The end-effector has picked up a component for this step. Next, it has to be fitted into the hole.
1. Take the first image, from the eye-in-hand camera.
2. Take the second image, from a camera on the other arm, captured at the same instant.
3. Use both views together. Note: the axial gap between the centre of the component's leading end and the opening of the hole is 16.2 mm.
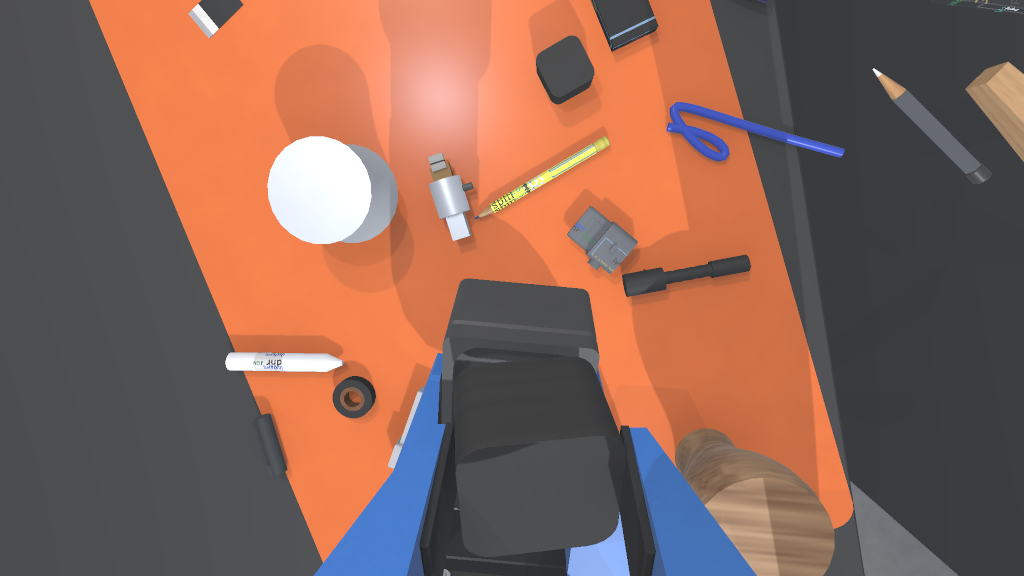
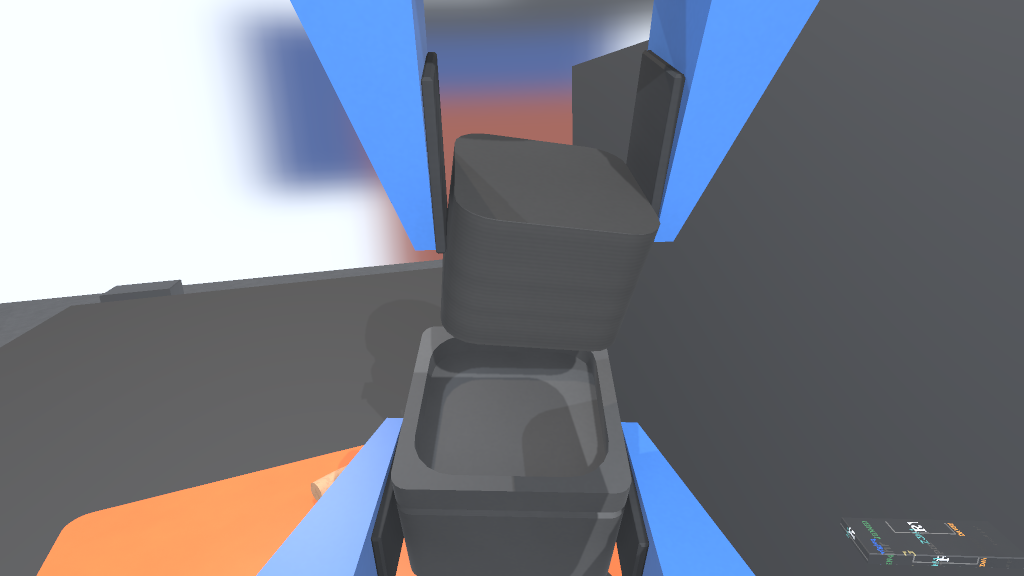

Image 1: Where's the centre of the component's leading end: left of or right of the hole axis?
Right

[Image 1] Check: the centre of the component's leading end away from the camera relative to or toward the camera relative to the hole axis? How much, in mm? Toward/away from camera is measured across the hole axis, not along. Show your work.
Image 1: leading end at (525, 414), hole at (515, 402)
Image 2: leading end at (524, 290), hole at (512, 396)
Let g be the gap along the axis, d the offset away from image 1's camera, and s the offset to the right in image 1
s ≈ 2.5 mm
In image 1 it looks 2.4 mm out along the axis: 0.67 g + 0.75 d - 0.01 s = 2.4
In image 2 it looks 19.2 mm out along the axis: 0.66 g - 0.75 d + 0.04 s = 19.2
Solving: g = 16.2 mm, d = -11.2 mm
So: Toward, 11.2 mm

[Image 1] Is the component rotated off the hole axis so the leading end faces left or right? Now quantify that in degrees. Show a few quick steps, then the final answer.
Leading end at (525, 414)
20 mm back along its center line: (539, 488)
If it were straight, that would be at (523, 488)
The difference has a component of 16.3 px right
At about 5.29 px/mm, that's 16.3 / 5.29 = 3.1 mm
Its back end leans asin(3.1 / 20) = 9° that way, so its leading end points left
So: Left, 9°

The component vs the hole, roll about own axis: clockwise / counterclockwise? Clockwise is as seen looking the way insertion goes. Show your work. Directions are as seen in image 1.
Across its leading end, its midline runs from (456, 421) to (592, 408)
Matched to the hole, that would run from (456, 415) to (592, 413)
So it's rolled about 6° counterclockwise
So: Counterclockwise

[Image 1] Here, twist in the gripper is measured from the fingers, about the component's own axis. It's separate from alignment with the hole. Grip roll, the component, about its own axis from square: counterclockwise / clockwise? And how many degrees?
0°
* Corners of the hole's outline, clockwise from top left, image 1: (453, 345), (588, 357), (570, 454), (450, 443)
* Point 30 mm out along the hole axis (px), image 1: (510, 500)
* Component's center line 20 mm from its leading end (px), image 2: (547, 193)
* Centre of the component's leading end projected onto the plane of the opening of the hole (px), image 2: (522, 353)
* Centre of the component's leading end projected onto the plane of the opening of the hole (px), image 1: (527, 369)
